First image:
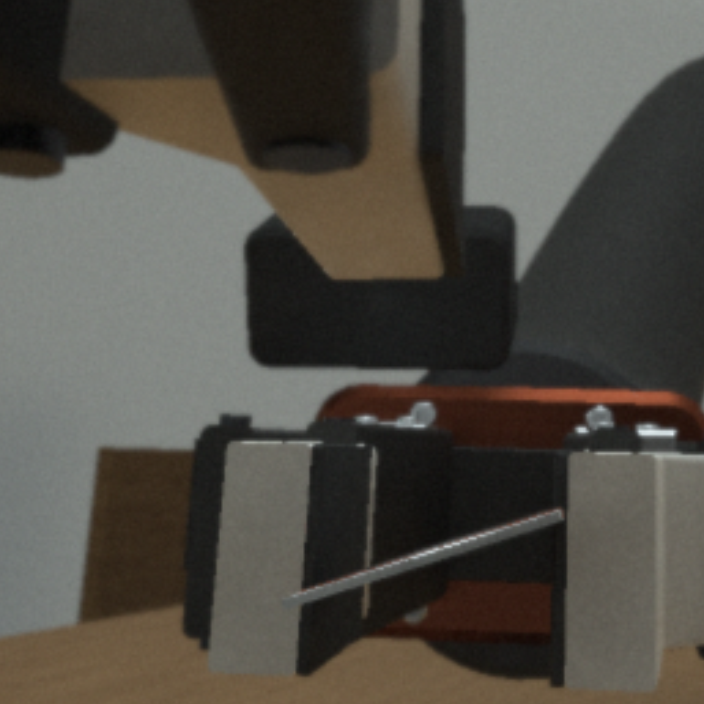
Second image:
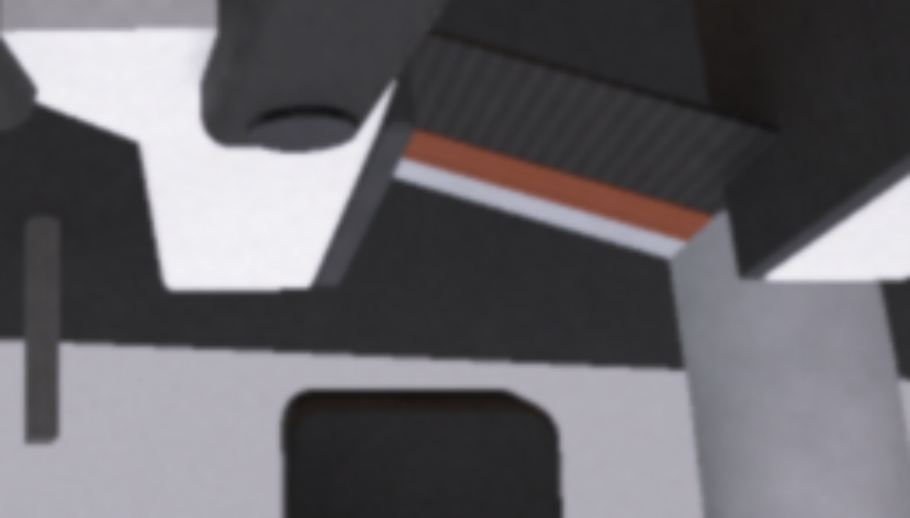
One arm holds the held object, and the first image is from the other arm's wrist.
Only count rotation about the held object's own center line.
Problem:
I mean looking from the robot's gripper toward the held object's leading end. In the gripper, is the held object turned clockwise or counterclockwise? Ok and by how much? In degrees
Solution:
Clockwise, 19 deg
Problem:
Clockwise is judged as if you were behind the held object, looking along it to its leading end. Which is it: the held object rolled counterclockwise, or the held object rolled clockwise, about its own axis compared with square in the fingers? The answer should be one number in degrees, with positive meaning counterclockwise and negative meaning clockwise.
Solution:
-19
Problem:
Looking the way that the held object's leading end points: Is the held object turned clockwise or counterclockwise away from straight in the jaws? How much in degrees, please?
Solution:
Clockwise, 19 deg
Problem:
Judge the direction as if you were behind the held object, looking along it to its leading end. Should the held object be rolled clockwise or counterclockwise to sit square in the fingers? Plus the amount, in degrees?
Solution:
Counterclockwise, 19 deg
